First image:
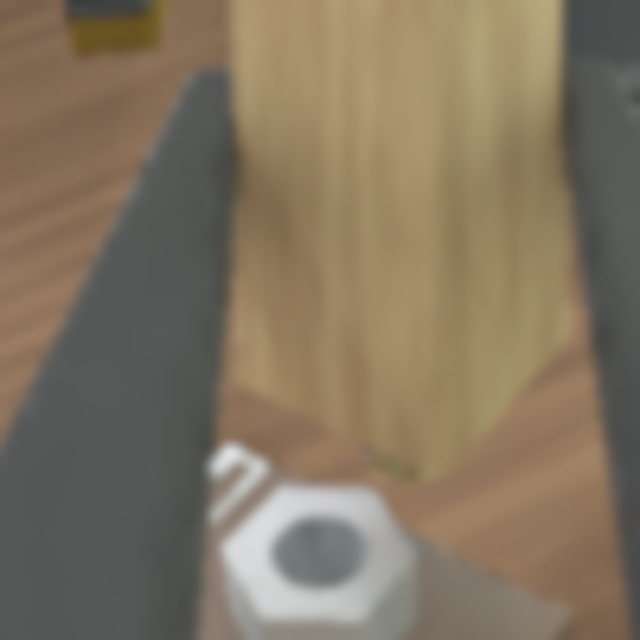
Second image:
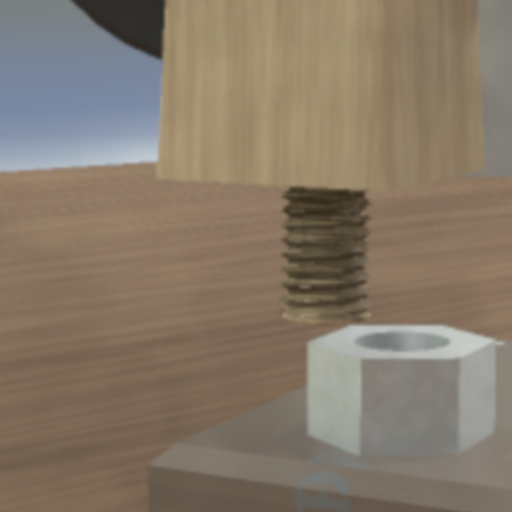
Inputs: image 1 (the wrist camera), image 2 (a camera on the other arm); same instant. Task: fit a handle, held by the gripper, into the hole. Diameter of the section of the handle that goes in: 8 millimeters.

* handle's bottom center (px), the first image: (408, 453)
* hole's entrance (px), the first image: (319, 551)
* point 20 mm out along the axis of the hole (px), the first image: (308, 395)
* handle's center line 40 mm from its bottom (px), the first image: (399, 106)
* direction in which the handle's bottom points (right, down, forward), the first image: [0.03, 0.75, 0.66]
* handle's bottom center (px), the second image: (325, 317)
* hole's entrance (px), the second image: (402, 341)
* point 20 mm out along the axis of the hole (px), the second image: (403, 127)
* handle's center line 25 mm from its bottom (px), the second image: (326, 29)
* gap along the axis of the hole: 4.0 mm
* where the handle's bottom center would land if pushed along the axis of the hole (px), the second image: (325, 362)
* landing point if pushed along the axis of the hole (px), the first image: (408, 482)

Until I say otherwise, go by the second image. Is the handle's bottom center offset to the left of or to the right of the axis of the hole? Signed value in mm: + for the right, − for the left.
-6.9

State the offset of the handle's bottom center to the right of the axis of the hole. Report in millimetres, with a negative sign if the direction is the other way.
-6.9

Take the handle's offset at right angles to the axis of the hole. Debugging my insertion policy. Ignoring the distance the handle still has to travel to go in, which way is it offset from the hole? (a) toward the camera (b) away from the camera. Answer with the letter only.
a

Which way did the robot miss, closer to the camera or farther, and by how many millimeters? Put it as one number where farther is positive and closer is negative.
-9.4 mm

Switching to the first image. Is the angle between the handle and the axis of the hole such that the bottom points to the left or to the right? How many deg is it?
0 degrees
